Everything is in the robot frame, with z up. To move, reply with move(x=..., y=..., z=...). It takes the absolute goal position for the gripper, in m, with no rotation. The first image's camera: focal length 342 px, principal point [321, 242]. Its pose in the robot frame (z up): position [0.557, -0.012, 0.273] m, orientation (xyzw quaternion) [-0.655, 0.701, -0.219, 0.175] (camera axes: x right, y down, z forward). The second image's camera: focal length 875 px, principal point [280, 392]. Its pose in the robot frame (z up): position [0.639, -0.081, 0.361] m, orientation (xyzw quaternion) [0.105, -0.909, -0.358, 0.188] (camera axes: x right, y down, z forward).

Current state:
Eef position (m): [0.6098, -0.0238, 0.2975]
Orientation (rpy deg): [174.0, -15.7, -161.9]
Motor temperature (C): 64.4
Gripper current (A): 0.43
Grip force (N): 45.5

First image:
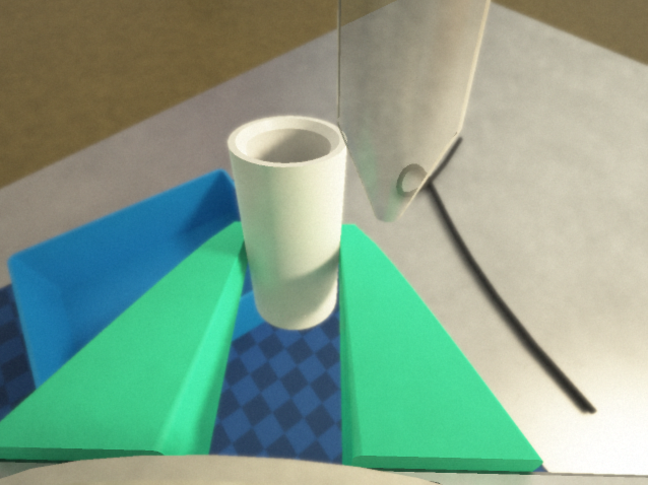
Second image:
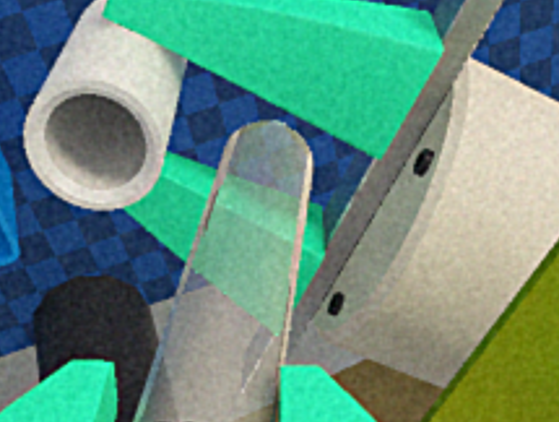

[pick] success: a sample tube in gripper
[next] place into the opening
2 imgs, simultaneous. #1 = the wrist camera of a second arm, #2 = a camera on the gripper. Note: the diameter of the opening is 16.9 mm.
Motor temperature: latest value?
64.4 C
